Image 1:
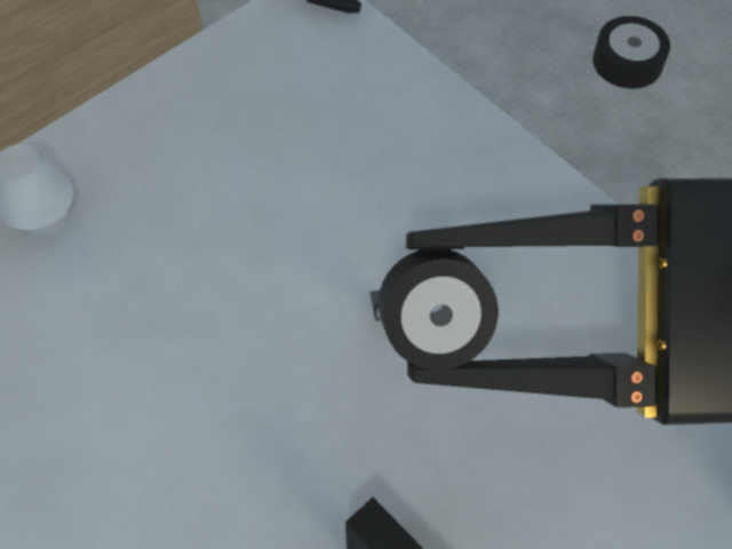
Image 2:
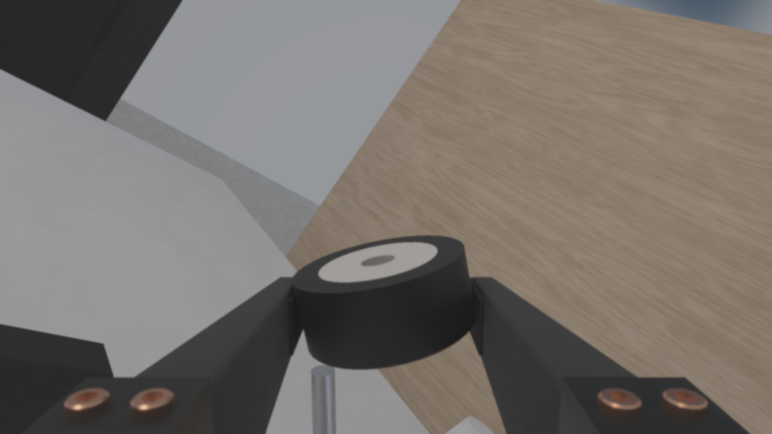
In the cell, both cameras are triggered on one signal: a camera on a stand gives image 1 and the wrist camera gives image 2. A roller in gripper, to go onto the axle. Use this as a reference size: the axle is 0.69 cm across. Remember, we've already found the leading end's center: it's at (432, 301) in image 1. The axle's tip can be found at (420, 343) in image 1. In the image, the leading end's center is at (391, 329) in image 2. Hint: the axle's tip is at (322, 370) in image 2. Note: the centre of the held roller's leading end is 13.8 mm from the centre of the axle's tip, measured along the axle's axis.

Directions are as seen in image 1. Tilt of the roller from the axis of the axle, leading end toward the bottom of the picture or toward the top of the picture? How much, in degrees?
11 deg up
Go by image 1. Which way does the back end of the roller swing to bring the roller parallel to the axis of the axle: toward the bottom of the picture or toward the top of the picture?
Up
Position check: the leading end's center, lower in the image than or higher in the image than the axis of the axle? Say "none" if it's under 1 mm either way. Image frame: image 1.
Higher
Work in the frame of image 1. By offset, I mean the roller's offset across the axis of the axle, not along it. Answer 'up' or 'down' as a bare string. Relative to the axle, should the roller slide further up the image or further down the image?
down
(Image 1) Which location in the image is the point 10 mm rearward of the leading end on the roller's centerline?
(437, 308)
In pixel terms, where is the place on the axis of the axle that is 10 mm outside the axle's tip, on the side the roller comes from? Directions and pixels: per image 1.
(424, 346)
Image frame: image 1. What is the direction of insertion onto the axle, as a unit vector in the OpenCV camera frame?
[-0.10, -0.07, 0.99]
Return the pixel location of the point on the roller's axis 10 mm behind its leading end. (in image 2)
(384, 295)
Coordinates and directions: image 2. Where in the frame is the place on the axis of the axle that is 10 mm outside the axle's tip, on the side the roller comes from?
(322, 337)
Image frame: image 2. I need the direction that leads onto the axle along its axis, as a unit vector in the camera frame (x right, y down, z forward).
[0.00, 0.98, 0.19]
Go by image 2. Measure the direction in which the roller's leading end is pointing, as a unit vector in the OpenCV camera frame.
[0.19, 0.96, 0.19]
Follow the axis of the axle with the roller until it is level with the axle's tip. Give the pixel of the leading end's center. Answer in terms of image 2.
(391, 375)
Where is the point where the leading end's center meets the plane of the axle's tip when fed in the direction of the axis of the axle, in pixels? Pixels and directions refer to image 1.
(427, 297)
